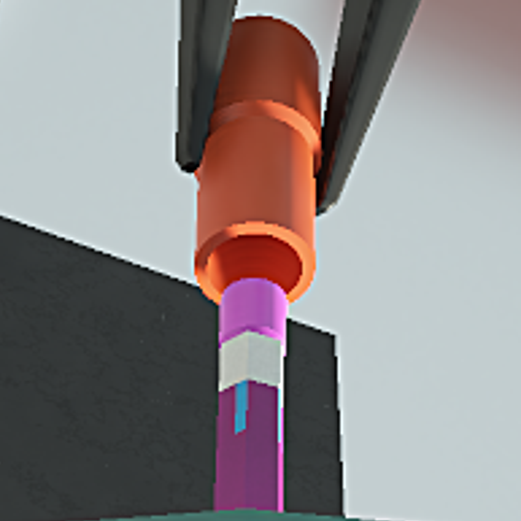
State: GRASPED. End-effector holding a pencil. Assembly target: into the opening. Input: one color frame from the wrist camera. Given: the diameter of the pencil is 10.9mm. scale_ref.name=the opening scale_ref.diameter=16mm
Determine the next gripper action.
It's lined up and straight, so slide it straight in.
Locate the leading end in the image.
(253, 297)
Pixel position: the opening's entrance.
(254, 270)
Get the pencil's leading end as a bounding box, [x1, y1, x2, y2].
[226, 277, 280, 316]
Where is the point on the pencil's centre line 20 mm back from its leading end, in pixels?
(251, 399)
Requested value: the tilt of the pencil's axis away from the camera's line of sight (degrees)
48
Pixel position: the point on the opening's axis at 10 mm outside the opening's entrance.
(254, 318)
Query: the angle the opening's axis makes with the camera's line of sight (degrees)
47
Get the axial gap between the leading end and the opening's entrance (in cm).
0.57
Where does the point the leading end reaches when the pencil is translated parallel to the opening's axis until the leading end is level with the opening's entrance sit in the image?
(254, 270)
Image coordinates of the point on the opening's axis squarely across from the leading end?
(254, 297)
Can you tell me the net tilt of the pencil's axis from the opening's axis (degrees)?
0
